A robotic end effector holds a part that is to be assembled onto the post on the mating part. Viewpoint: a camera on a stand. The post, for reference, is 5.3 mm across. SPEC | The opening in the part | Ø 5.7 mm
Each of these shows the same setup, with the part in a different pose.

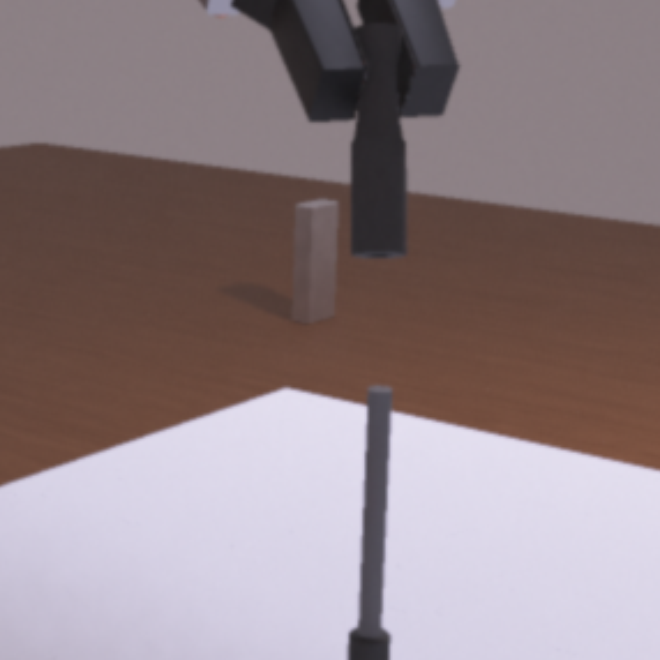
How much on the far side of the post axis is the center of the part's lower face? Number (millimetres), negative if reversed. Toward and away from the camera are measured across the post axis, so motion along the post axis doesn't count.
3.8
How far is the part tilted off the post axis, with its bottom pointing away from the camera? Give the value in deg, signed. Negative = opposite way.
-17
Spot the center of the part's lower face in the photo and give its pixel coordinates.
(378, 255)
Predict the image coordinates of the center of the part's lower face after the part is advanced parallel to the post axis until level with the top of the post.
(373, 384)
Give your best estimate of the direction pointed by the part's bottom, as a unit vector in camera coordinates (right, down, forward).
[0.00, 1.00, -0.06]
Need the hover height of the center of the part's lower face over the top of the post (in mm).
28.0

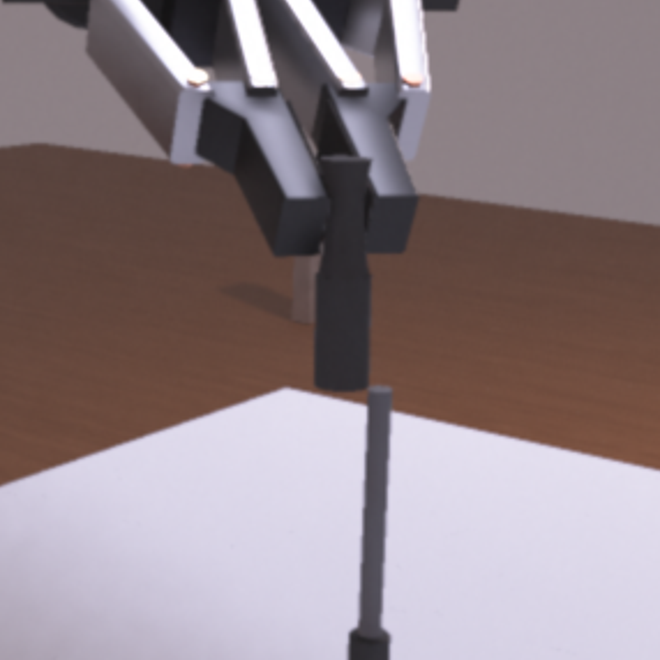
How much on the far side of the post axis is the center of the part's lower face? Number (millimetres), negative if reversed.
-0.7
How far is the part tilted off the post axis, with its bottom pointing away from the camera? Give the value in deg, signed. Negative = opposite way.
-3
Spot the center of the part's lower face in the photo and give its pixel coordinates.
(341, 386)
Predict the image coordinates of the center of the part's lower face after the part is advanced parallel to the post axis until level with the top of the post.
(341, 388)
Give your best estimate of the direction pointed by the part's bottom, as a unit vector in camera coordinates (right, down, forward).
[-0.02, 0.98, 0.18]
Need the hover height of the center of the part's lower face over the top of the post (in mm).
0.5

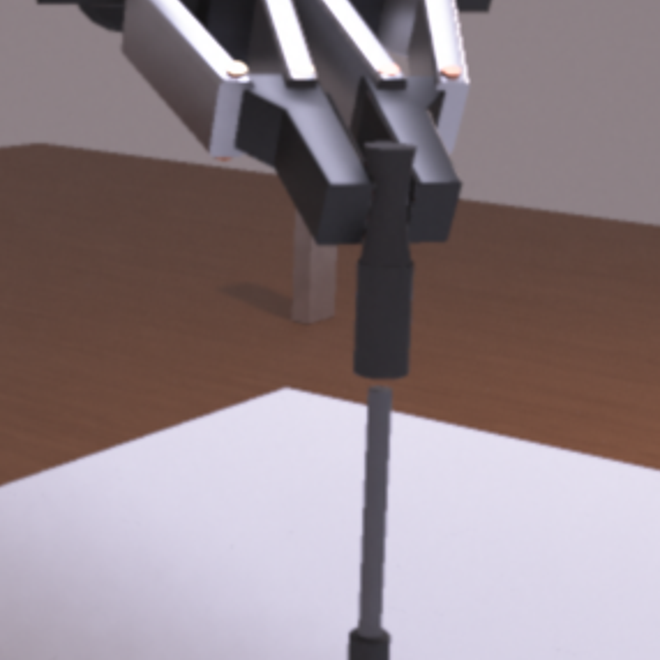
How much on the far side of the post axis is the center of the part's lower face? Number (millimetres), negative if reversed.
0.0
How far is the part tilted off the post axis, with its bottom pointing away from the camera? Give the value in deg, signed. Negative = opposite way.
0
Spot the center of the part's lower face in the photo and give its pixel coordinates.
(380, 372)
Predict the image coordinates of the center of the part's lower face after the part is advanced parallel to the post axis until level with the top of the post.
(380, 389)
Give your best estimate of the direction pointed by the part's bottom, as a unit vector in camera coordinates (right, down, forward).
[-0.03, 0.97, 0.24]
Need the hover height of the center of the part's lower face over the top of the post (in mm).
3.6

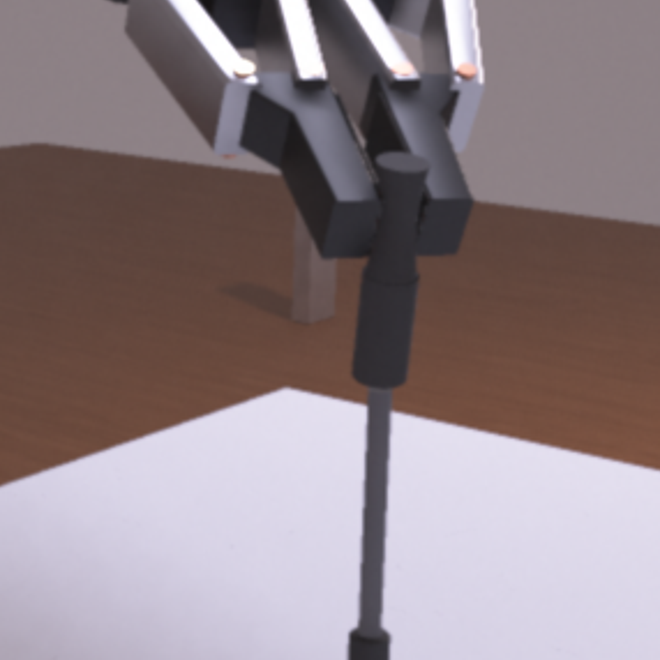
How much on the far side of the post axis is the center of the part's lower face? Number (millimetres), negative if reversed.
-1.1
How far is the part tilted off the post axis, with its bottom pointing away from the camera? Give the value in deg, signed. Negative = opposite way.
12
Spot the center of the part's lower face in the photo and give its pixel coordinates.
(379, 376)
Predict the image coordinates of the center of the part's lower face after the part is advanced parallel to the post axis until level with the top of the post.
(378, 390)
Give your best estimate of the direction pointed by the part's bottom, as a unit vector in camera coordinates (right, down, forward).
[-0.08, 0.89, 0.44]
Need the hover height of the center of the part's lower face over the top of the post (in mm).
3.0
